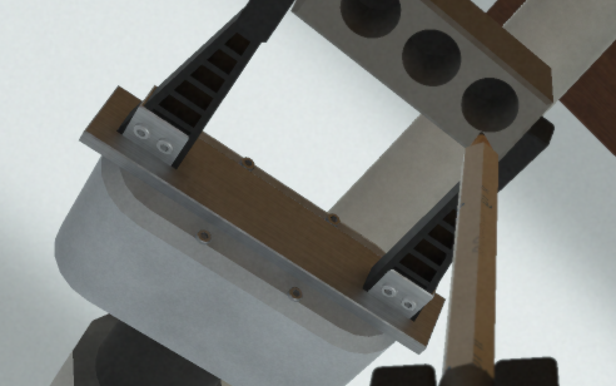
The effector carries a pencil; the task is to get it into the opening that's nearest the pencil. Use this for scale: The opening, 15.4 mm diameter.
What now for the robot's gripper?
Tilt the pencil's tail end 4.6° to the far side, pivoting on its leading end. Move the pencil 3 mm to the far side. Then push it straight in.
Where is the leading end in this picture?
(481, 133)
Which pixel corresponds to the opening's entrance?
(489, 105)
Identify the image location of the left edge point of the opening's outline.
(461, 103)
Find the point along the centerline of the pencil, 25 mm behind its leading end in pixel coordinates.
(479, 168)
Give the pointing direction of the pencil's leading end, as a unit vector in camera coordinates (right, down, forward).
[-0.02, -0.46, 0.89]
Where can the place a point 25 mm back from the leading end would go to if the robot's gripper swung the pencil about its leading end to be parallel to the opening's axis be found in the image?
(478, 176)
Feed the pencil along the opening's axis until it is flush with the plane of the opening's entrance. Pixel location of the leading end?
(484, 93)
